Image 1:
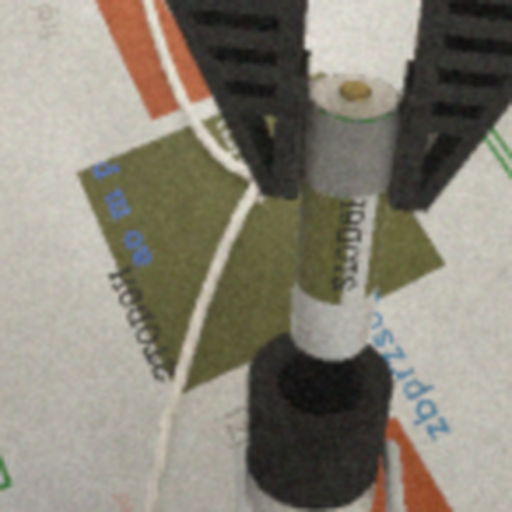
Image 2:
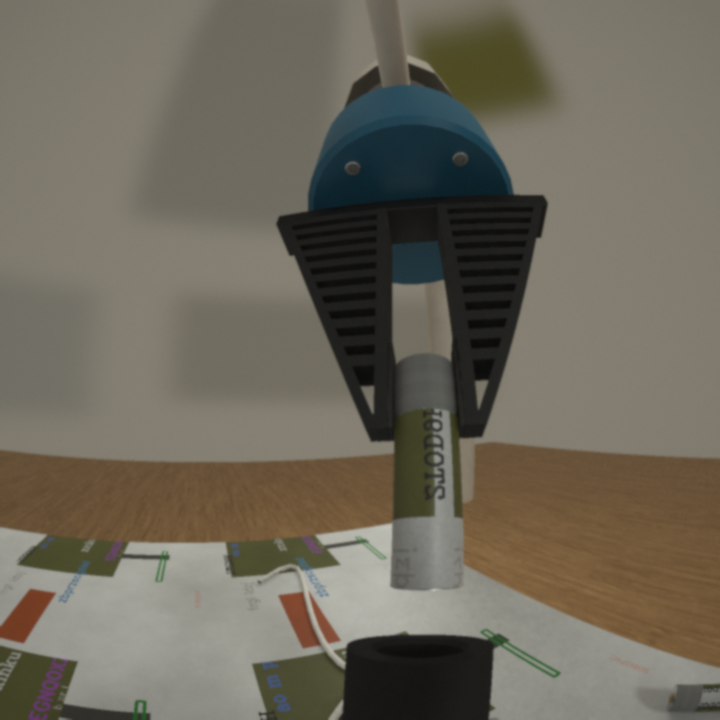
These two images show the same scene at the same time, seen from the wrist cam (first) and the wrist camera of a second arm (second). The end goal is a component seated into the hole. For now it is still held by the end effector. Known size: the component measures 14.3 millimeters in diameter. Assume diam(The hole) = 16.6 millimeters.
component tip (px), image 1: (330, 332)
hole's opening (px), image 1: (321, 378)
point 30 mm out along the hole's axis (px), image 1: (332, 260)
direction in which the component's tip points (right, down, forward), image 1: [-0.09, 0.86, 0.50]
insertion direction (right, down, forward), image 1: [-0.09, 0.87, 0.49]
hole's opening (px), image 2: (420, 646)
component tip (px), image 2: (426, 588)
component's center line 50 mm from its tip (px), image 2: (423, 368)
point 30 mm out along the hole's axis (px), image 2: (423, 502)
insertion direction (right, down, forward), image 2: [-0.05, 0.84, -0.54]
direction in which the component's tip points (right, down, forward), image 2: [-0.05, 0.84, -0.54]
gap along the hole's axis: 12 mm
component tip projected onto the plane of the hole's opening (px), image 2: (424, 646)
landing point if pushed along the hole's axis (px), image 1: (325, 376)
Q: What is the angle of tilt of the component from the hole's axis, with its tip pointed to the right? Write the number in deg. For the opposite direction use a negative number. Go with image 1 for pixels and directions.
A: 0
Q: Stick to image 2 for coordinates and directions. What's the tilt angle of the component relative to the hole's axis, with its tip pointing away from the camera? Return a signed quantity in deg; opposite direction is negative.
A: 0
